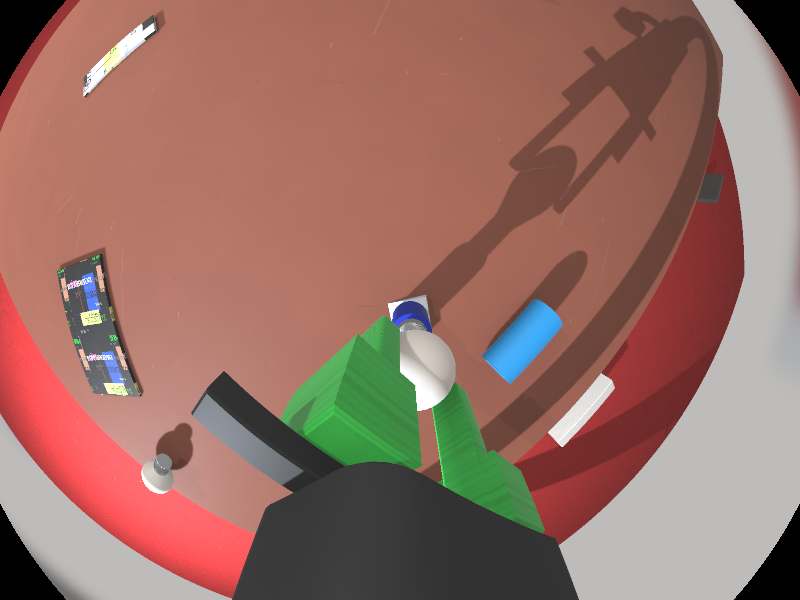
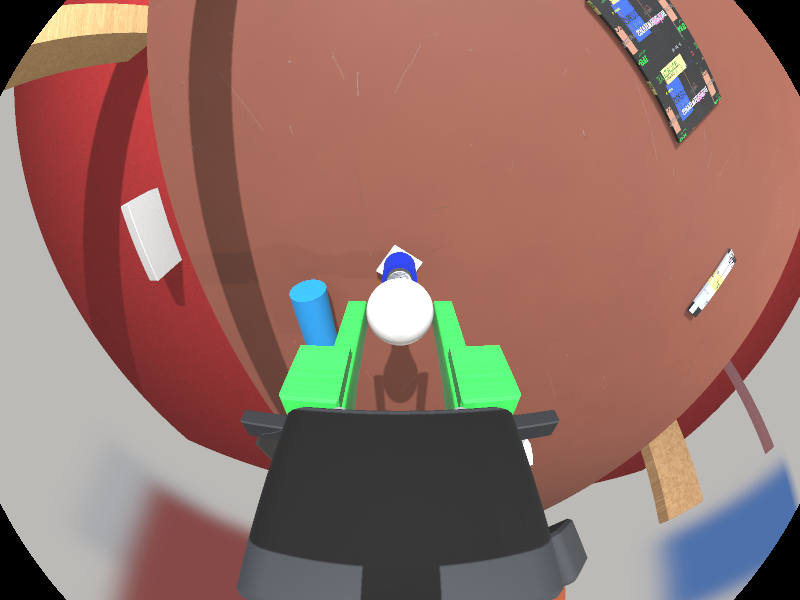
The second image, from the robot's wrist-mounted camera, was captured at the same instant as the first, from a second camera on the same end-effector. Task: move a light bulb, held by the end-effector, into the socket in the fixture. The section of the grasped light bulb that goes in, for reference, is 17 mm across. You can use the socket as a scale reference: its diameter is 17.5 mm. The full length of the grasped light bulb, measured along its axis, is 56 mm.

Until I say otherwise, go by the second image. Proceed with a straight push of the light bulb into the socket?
Yes. It's lined up and straight, so slide it straight in.
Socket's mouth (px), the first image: (411, 332)
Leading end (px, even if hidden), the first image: (411, 335)
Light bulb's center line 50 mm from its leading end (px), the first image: (416, 385)
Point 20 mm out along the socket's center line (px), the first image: (413, 348)
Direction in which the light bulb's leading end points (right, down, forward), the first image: [0.00, -0.29, 0.96]
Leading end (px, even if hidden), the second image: (399, 282)
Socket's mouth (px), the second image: (399, 280)
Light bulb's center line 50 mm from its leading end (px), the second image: (400, 323)
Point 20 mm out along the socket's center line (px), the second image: (399, 293)
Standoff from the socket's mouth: 0.3 cm
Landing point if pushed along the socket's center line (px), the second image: (399, 279)
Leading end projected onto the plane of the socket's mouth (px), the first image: (411, 332)
